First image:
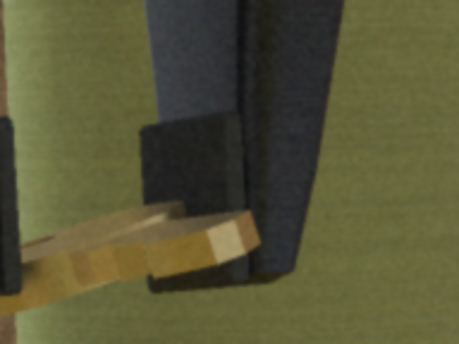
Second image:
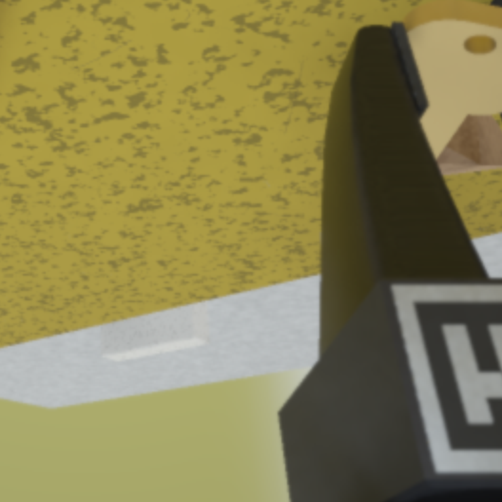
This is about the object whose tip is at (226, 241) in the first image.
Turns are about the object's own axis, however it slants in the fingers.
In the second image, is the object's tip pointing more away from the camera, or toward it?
away
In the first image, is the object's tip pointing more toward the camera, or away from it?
toward
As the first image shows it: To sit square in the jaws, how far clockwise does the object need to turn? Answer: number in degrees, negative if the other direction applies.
16.5
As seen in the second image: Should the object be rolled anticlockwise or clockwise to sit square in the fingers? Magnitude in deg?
16.5° anticlockwise
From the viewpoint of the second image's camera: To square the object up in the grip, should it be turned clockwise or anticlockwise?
anticlockwise
